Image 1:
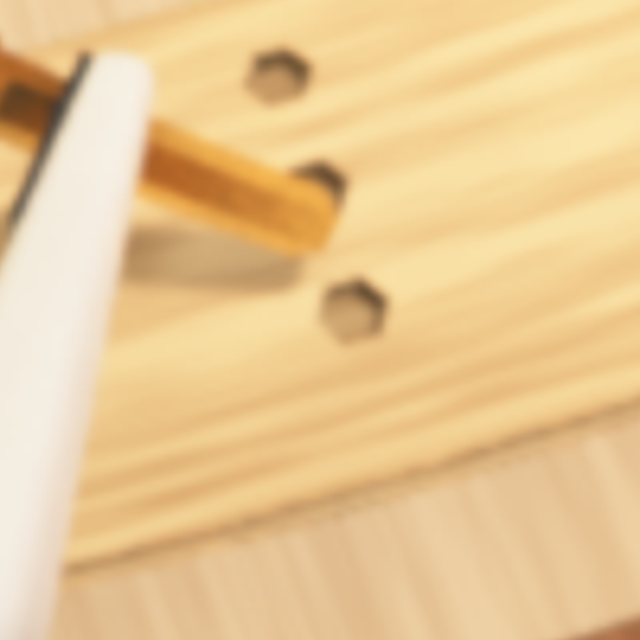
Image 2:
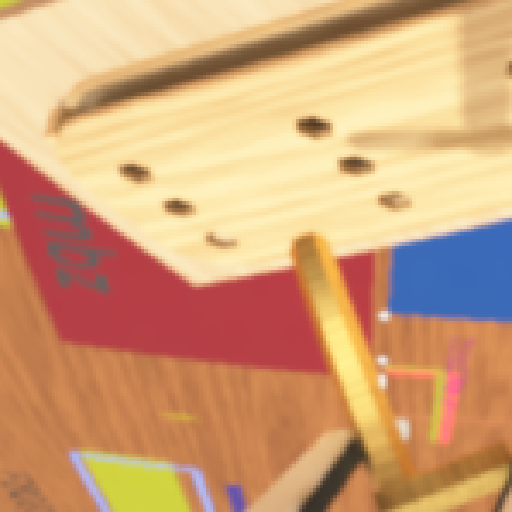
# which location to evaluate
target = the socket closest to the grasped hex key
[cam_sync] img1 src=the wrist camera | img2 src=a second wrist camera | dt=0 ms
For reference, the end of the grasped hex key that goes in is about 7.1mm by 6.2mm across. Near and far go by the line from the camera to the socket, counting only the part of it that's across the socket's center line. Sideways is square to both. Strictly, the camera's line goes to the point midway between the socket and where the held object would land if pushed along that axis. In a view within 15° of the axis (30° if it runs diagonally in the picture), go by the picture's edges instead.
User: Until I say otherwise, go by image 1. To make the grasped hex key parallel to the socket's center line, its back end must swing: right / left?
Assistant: Right

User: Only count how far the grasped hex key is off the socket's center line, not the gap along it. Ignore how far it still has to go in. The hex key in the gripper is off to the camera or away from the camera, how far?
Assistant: Away from the camera, 2.2 mm.

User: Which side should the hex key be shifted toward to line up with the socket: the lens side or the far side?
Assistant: the lens side

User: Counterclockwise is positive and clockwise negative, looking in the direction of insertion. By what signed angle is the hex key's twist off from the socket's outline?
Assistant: -17°

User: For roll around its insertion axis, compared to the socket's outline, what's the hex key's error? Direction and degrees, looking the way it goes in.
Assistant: Clockwise 17°
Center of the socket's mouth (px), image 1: (352, 310)
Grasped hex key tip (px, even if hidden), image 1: (309, 223)
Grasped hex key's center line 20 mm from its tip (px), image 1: (179, 171)
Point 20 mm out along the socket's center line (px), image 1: (309, 256)
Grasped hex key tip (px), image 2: (307, 242)
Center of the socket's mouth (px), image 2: (314, 128)
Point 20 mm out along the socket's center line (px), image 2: (304, 227)
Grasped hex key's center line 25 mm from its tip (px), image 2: (350, 364)
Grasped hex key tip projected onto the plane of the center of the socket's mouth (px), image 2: (317, 137)
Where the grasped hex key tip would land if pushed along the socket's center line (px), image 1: (354, 282)
